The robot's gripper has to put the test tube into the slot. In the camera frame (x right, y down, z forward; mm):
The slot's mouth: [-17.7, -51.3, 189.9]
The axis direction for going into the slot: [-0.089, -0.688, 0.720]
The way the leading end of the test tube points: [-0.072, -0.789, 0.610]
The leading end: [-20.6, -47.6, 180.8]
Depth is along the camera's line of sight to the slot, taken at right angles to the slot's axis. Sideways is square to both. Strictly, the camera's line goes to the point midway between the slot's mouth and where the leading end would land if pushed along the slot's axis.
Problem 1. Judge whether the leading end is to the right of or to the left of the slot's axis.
left
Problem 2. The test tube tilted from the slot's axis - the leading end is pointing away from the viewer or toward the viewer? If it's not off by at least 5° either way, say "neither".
toward
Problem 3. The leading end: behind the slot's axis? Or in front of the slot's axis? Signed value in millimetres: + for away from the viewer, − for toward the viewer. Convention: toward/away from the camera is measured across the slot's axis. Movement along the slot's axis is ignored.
-3.4
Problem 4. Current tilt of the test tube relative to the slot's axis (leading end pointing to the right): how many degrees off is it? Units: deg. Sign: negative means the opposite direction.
0
